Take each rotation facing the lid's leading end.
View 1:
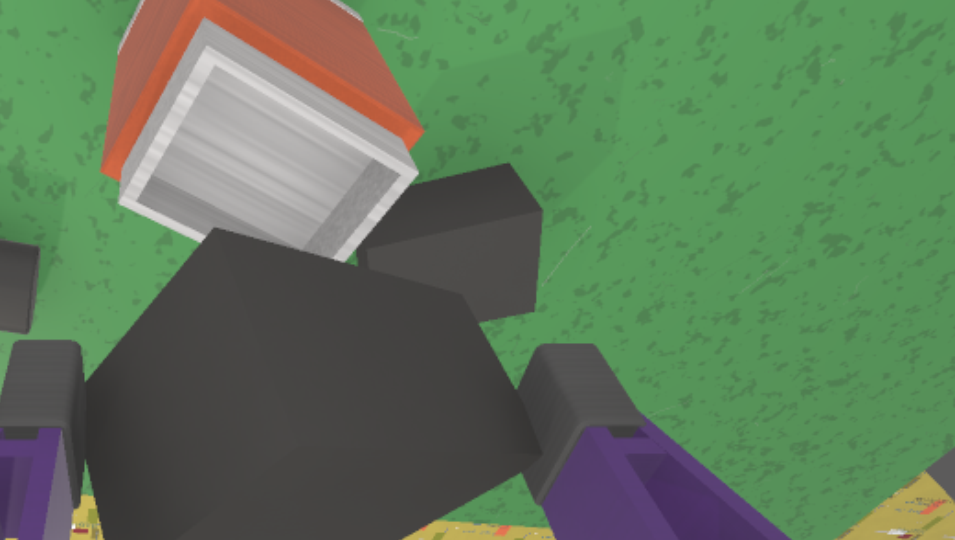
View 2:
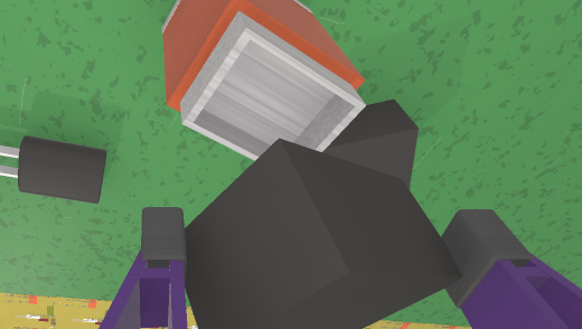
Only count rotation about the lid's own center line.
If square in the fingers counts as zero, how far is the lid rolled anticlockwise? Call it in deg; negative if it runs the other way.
32
